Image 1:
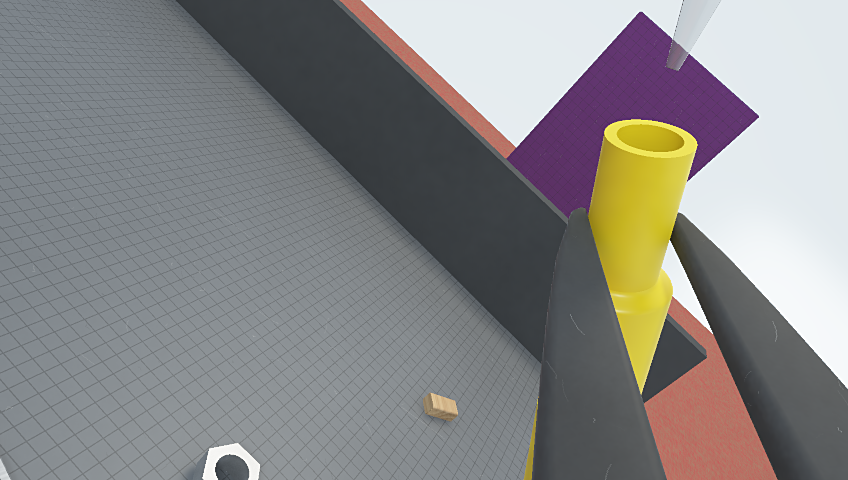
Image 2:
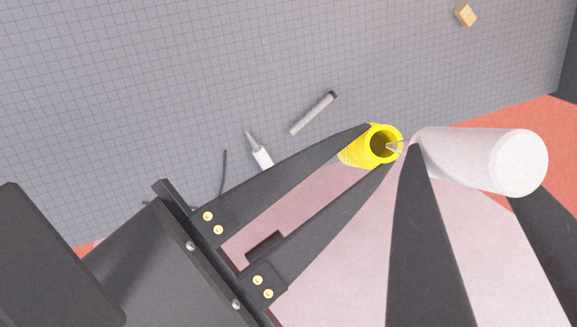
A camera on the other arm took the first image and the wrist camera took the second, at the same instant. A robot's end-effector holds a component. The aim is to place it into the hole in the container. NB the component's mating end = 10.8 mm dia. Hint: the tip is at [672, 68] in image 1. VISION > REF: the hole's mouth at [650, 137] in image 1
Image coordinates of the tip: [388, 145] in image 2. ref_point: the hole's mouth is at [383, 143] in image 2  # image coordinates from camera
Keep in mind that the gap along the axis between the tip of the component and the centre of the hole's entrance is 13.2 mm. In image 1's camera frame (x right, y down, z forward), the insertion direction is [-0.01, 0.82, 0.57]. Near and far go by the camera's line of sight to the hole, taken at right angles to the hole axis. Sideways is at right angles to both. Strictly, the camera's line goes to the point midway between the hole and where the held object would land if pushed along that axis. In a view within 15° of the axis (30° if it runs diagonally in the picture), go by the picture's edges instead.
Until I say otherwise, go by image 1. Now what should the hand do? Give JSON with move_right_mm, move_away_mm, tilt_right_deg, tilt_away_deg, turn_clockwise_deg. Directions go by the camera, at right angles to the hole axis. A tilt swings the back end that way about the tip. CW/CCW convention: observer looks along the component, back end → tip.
{"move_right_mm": -0.8, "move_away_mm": 1.1, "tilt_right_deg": -10, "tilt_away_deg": -13, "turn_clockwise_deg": 0}
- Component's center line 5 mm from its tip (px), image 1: [684, 38]
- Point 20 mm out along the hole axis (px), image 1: [677, 24]
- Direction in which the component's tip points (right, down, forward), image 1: [-0.25, 0.87, 0.43]
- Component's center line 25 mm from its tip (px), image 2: [422, 150]
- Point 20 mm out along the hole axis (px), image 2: [393, 142]
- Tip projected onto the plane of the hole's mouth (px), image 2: [381, 146]
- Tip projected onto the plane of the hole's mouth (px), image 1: [654, 140]
